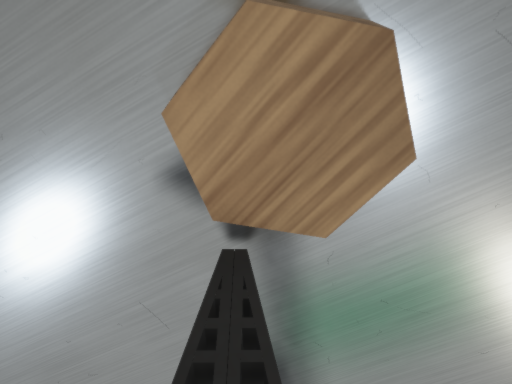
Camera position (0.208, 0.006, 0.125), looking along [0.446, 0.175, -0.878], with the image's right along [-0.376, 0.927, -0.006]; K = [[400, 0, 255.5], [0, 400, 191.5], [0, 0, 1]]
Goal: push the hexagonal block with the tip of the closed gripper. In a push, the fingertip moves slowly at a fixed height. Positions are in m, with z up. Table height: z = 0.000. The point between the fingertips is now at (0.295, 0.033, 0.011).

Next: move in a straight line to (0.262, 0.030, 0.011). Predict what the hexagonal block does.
It slides along with almost no turn.

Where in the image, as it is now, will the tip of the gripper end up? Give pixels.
(265, 183)
